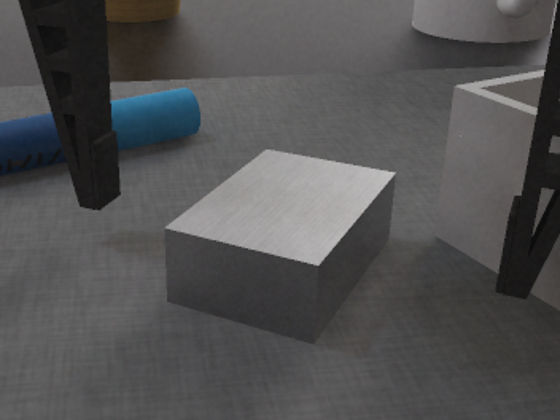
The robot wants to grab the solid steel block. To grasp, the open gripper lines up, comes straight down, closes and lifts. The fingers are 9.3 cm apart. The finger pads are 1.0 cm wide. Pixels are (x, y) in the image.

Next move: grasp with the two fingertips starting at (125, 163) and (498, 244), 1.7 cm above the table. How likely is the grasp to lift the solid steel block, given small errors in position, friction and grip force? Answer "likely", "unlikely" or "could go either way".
could go either way
